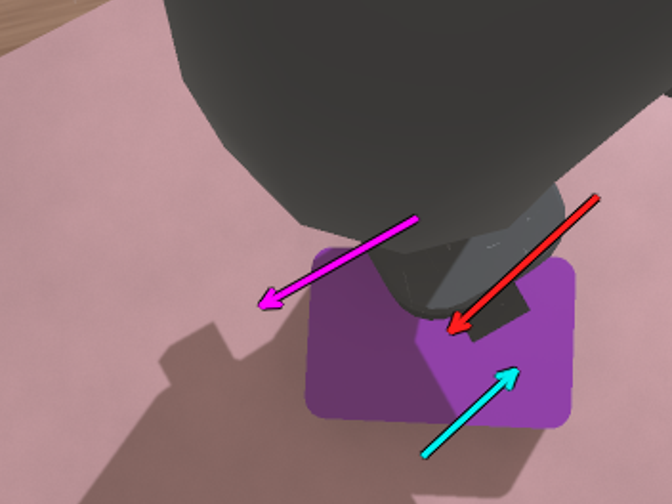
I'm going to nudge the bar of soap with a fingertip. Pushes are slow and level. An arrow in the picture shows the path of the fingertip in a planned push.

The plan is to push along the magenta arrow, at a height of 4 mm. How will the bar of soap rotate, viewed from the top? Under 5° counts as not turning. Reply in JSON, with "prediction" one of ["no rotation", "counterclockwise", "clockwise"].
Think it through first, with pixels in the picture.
The push goes from [415, 218] to [262, 305].
In the picture, it goes mostly left.
The center of mass is at [439, 337].
The push's line passes above the center of mass.
Pushing left, above the center of mass, turns it counterclockwise.
Answer: {"prediction": "counterclockwise"}
